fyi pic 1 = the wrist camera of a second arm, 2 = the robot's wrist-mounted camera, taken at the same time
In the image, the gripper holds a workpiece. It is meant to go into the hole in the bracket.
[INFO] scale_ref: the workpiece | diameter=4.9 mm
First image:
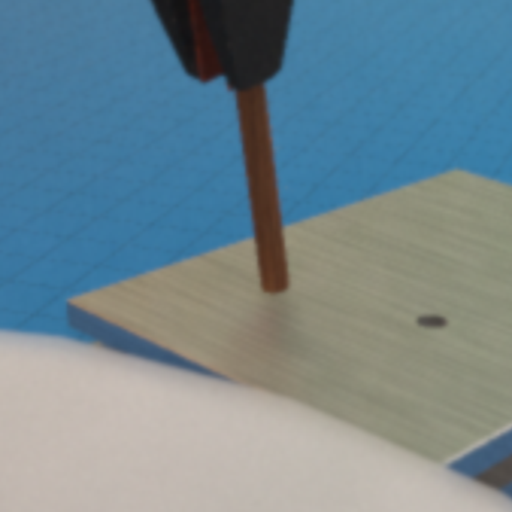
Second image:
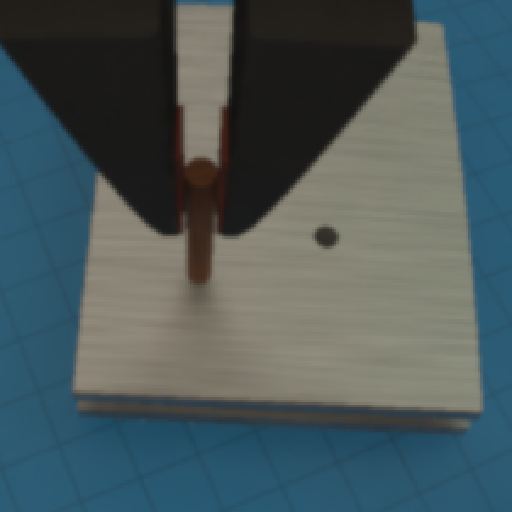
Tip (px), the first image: [275, 286]
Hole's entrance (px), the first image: [432, 321]
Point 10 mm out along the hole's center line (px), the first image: [435, 265]
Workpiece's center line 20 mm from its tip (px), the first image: [261, 179]
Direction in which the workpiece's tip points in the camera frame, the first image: [0.06, 0.88, 0.48]
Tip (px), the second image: [199, 272]
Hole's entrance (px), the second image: [326, 236]
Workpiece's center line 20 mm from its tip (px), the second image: [199, 236]
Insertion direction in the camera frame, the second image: [-0.01, 0.35, 0.94]
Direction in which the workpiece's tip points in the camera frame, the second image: [0.00, 0.20, 0.98]
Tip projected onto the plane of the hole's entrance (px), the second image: [199, 276]
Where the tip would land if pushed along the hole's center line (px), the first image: [275, 295]
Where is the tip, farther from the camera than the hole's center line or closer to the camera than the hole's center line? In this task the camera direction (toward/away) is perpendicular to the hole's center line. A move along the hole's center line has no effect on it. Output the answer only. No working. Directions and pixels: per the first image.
Farther
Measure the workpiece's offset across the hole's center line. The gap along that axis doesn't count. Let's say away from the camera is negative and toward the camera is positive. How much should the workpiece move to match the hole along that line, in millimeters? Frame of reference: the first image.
+9.6 mm
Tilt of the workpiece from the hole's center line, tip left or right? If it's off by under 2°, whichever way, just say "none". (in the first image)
Right
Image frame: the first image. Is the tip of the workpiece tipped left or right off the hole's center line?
Right
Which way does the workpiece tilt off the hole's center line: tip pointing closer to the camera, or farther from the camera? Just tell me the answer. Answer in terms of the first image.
Farther
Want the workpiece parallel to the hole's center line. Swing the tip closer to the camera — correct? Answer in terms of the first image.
Yes
